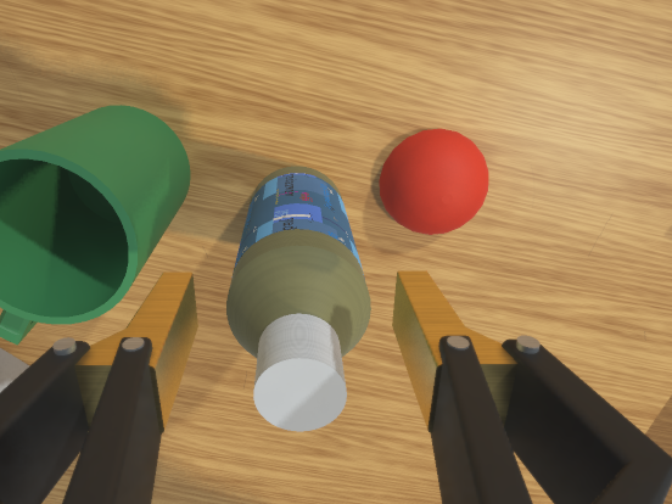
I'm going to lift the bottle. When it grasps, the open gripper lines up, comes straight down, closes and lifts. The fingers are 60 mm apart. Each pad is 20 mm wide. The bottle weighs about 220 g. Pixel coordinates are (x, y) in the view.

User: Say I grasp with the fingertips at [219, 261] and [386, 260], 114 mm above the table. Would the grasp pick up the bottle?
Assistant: No
